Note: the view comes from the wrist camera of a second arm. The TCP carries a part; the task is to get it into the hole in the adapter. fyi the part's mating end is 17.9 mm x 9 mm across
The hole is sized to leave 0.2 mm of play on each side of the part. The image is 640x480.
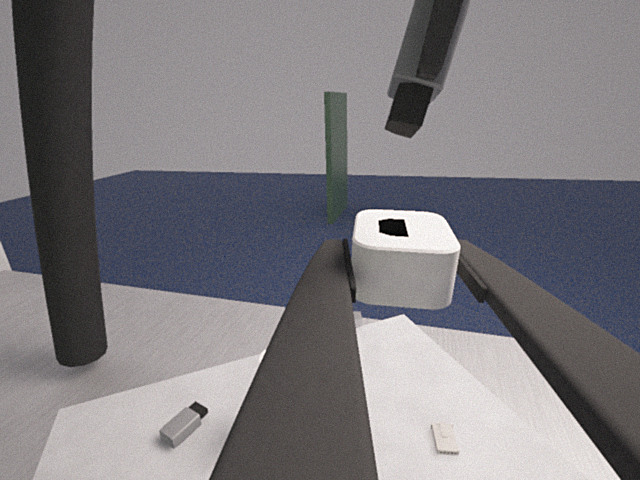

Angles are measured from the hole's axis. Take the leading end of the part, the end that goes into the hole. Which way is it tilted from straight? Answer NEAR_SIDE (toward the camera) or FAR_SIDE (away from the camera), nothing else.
NEAR_SIDE

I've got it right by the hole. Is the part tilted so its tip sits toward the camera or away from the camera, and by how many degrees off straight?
Tip toward the camera, 17°

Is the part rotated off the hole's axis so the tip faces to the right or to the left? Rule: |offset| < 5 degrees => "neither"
Left

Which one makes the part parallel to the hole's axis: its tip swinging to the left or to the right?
Right

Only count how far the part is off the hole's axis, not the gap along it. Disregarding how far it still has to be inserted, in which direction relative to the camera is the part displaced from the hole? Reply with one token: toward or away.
toward

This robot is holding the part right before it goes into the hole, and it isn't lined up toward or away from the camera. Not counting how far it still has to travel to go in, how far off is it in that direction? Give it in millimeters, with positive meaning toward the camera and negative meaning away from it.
+3 mm
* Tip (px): [400, 129]
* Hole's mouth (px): [392, 226]
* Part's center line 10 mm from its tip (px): [411, 94]
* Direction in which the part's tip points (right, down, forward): [-0.28, 0.95, 0.14]
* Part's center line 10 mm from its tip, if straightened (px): [404, 91]
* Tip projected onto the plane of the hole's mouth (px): [392, 229]
